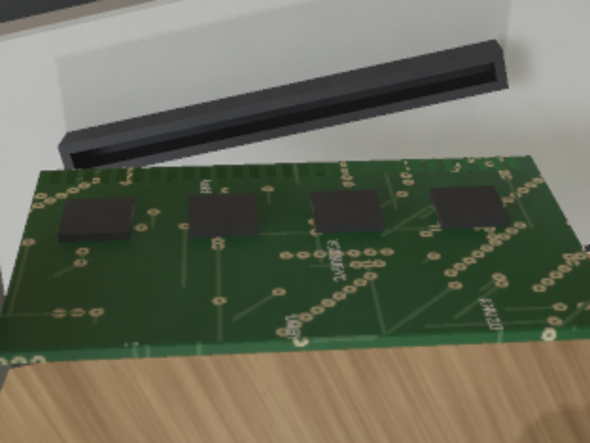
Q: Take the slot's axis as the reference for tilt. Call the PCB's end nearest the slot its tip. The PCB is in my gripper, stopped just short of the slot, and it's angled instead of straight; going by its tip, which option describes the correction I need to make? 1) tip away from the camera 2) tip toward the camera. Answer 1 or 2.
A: 1
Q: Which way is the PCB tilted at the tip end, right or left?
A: Left
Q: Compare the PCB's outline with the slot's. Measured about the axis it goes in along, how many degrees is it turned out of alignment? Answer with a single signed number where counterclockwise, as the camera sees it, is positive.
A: -12 degrees
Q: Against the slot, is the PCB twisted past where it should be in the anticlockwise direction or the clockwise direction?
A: clockwise
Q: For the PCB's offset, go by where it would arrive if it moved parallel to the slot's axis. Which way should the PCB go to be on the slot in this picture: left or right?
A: left
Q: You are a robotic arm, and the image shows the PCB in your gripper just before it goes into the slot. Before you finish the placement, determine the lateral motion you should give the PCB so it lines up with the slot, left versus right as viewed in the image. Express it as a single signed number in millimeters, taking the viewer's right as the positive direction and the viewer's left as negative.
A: -1.6 mm
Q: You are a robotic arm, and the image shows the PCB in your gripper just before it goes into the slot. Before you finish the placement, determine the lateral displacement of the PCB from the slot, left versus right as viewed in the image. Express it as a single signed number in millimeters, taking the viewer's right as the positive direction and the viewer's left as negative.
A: +1.6 mm
